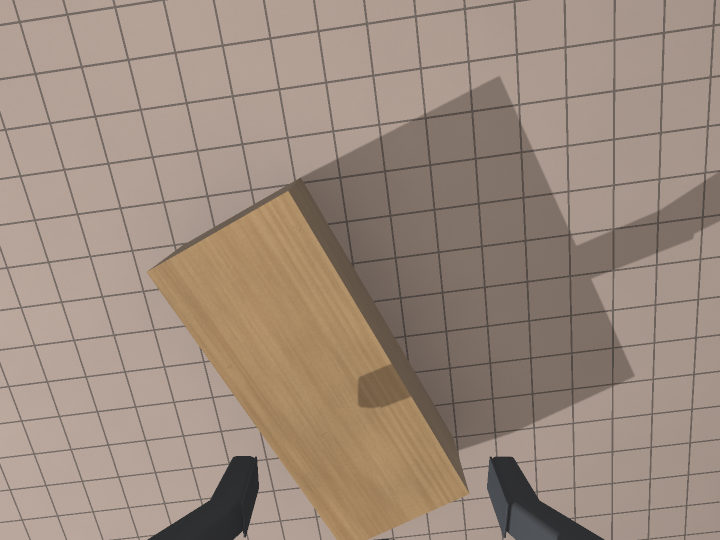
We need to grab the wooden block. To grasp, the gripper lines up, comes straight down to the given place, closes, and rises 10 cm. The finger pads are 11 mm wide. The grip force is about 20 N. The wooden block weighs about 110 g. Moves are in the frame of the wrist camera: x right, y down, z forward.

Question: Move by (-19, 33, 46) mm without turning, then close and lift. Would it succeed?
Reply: No

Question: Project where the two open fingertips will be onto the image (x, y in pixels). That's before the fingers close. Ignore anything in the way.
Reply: (233, 509) and (410, 510)

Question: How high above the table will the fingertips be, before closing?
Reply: 15 mm

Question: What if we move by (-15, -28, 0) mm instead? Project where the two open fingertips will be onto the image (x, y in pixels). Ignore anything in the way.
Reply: (206, 378) and (436, 378)

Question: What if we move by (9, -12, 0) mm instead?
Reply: (287, 430) and (517, 430)

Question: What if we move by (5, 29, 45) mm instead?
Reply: (294, 500) and (471, 500)

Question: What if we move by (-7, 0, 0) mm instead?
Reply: (233, 472) and (463, 472)
